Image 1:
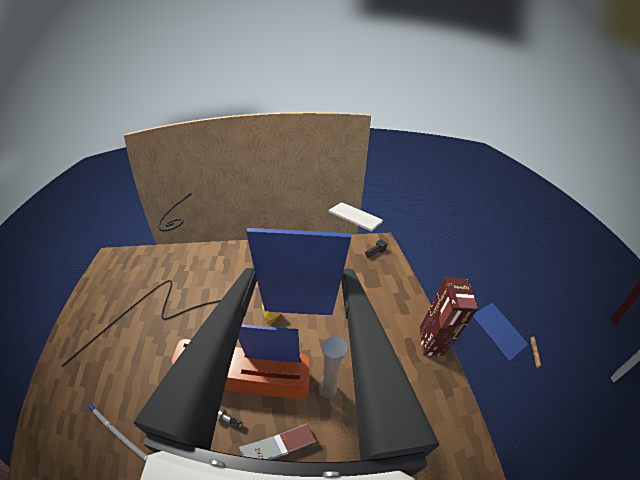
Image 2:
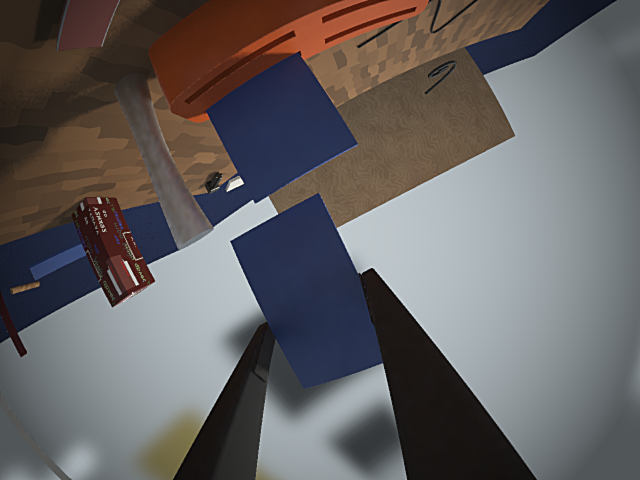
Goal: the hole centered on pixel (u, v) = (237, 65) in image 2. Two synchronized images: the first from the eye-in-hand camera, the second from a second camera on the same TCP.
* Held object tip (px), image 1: (298, 312)
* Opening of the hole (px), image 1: (270, 374)
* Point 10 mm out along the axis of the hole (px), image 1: (268, 370)
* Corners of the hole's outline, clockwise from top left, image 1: (241, 369), (300, 375), (299, 379), (240, 373)
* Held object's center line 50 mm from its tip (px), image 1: (298, 278)
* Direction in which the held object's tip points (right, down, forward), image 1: [-0.07, 0.67, 0.74]
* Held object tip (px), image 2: (272, 218)
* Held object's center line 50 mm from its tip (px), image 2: (313, 306)
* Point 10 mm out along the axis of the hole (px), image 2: (246, 81)
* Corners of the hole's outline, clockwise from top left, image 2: (183, 101), (293, 30), (295, 36), (189, 104)
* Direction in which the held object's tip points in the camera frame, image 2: [-0.43, -0.90, 0.06]
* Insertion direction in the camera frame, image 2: [-0.49, -0.86, -0.12]
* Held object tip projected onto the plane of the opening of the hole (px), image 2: (217, 117)
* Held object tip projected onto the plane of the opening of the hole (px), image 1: (300, 350)

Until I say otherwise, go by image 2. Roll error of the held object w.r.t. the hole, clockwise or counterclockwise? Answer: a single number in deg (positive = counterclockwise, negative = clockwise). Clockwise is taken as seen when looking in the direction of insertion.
1

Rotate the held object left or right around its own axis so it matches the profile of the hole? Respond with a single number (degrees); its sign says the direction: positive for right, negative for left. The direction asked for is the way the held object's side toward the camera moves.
1

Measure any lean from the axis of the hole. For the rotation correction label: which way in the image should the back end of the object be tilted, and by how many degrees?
Right, 4°

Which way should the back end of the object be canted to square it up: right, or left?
It should be canted right.

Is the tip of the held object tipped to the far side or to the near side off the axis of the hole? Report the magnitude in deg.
Far side, 10°

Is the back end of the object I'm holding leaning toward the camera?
Yes.

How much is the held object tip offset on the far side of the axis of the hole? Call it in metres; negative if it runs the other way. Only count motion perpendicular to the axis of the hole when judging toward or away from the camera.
0.0345
